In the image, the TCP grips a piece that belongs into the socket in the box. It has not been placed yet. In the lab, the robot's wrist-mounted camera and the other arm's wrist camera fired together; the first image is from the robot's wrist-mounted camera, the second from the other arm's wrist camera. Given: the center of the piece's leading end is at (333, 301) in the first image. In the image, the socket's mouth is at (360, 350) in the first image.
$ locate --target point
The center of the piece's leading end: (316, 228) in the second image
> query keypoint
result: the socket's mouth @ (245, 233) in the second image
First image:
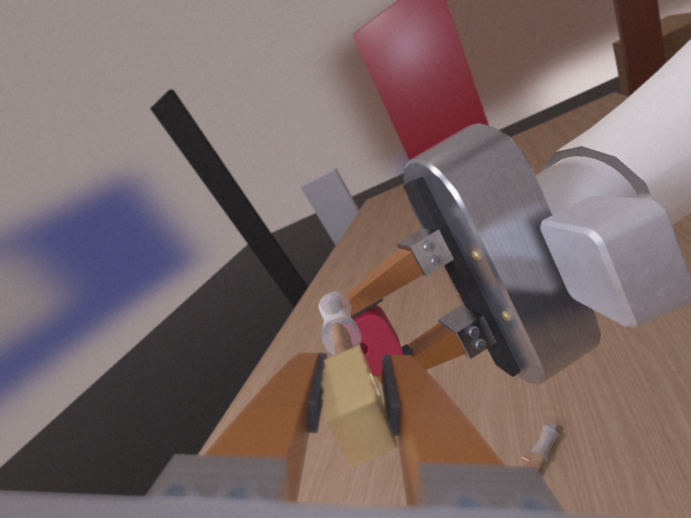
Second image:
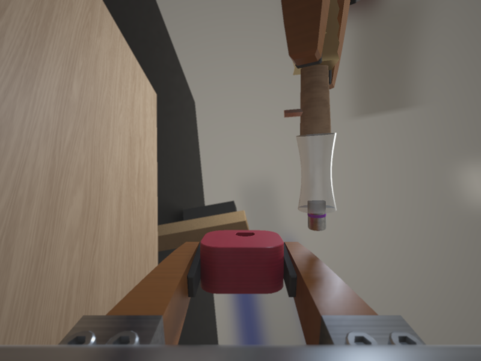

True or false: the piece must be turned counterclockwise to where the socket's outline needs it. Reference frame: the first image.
True

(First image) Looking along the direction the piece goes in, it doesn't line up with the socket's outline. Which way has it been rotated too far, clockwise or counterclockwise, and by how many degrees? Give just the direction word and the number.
clockwise 7.3

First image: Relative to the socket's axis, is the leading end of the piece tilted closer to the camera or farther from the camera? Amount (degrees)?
farther, 0.5 degrees

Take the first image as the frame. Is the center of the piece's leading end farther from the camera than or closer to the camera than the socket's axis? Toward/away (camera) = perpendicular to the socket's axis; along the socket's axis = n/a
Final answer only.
closer

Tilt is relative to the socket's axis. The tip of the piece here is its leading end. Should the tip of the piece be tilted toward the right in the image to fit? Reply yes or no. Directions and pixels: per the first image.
yes

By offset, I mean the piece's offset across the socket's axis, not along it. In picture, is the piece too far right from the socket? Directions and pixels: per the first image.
No
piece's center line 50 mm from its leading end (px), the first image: (344, 353)
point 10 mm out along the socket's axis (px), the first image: (360, 360)
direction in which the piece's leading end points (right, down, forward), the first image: [-0.11, -0.22, 0.97]
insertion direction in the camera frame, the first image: [0.02, -0.22, 0.97]
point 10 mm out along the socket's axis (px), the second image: (245, 209)
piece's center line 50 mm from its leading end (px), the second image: (314, 101)
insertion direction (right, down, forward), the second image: [0.00, 1.00, 0.02]
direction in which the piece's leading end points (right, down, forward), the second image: [0.06, 0.99, 0.13]
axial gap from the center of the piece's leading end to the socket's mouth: 2.9 mm
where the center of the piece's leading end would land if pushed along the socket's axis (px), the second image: (316, 235)
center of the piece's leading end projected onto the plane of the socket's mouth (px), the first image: (334, 299)

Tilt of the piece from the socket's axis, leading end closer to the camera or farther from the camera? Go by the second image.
farther

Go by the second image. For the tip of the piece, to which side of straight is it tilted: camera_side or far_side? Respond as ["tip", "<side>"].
["tip", "far_side"]

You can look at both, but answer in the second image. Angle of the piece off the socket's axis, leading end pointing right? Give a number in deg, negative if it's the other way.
2.3

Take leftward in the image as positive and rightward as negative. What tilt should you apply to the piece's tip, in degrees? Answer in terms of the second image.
2.3°
